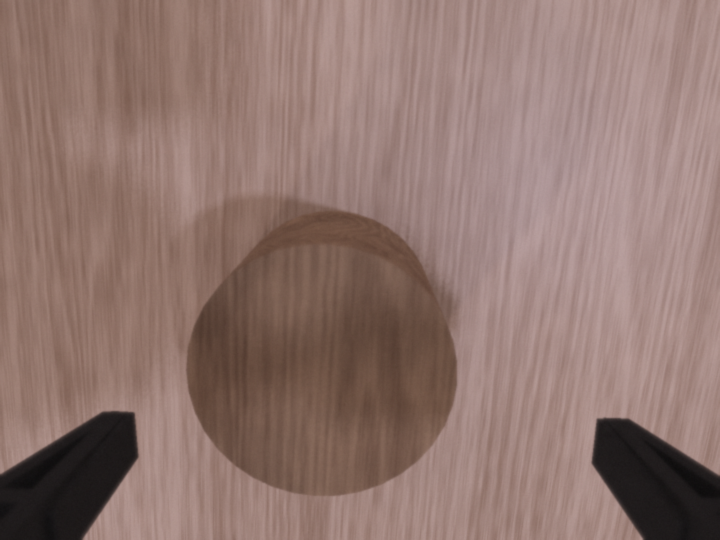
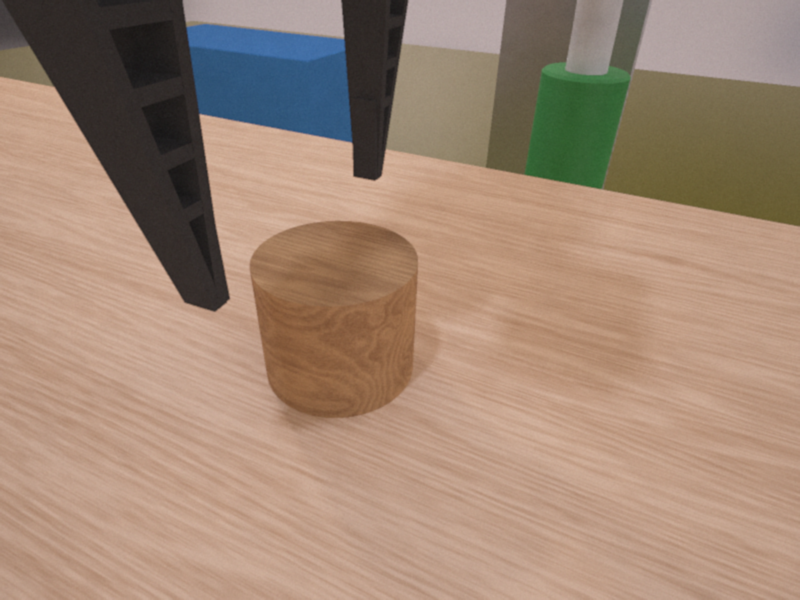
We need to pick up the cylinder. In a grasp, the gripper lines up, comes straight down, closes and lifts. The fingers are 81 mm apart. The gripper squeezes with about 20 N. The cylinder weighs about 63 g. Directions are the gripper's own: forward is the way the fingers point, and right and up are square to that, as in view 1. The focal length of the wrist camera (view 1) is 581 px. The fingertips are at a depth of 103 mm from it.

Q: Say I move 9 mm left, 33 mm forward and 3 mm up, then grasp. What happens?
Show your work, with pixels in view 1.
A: Open fingertips: (153, 349) and (503, 354)
Their height above the table: 27 mm
Way in: clear.
The fingers overlap it by 18 mm from their tips.
Width at the pads: 53 mm
Once gripped, the pads press on it head-on.
Weight: about 63 g
Center of mass: (328, 337), 2 mm horizontally from the middle of where it's gripped
The pads can hold that.
Answer: It's held firmly, and lifts cleanly.

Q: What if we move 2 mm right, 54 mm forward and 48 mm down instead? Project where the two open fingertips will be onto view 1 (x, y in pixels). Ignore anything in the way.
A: (227, 489) and (508, 493)

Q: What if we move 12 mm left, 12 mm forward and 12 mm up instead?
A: (93, 346) and (512, 351)

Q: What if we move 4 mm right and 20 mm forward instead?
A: (191, 385) and (574, 390)

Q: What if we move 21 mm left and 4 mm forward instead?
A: (33, 422) and (473, 428)

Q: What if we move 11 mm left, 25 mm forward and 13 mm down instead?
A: (136, 428) and (495, 433)

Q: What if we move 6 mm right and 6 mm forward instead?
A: (184, 417) and (614, 423)

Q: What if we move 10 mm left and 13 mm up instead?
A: (71, 365) and (541, 372)

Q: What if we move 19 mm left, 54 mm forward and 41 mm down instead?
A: (154, 467) and (438, 471)
